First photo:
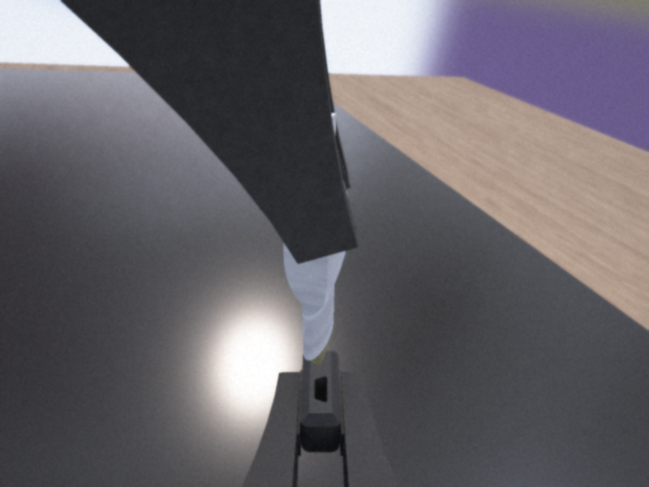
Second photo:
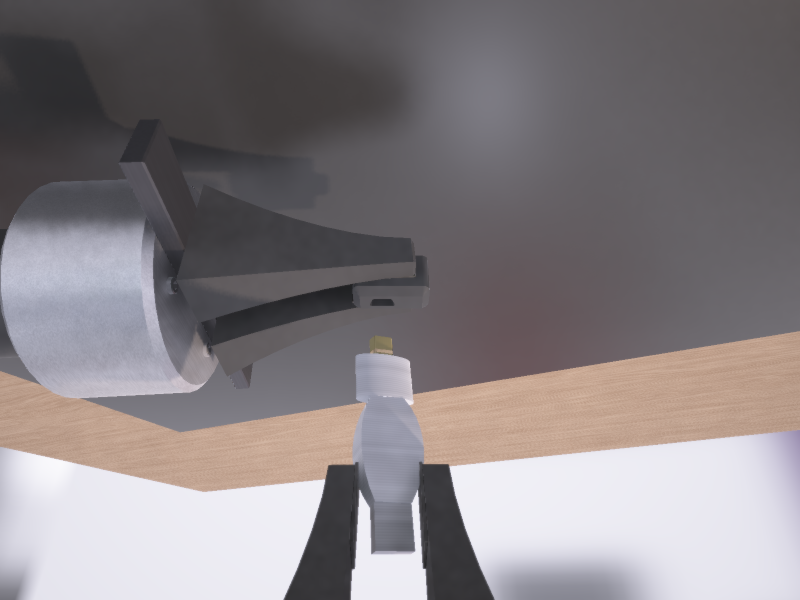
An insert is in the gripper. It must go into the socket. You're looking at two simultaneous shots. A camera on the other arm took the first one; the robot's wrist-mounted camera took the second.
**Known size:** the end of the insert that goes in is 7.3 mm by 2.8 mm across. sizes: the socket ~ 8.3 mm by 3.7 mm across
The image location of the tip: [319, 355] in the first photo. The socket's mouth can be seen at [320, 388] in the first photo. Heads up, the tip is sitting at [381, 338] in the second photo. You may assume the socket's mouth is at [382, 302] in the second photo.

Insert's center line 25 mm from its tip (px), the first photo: [318, 278]
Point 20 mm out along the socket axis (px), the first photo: [320, 341]
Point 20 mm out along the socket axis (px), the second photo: [381, 354]
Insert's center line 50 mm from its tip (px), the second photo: [390, 507]
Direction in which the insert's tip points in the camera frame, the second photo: [-0.06, -0.78, 0.62]
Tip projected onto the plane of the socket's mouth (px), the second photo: [382, 301]
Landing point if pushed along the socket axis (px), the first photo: [319, 388]

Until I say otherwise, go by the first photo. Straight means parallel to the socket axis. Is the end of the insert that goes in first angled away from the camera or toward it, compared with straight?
toward

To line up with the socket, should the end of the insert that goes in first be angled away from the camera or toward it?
away

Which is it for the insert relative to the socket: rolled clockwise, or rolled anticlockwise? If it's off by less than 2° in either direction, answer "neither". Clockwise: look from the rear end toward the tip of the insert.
Clockwise

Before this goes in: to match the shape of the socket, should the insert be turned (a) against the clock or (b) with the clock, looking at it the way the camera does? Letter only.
a
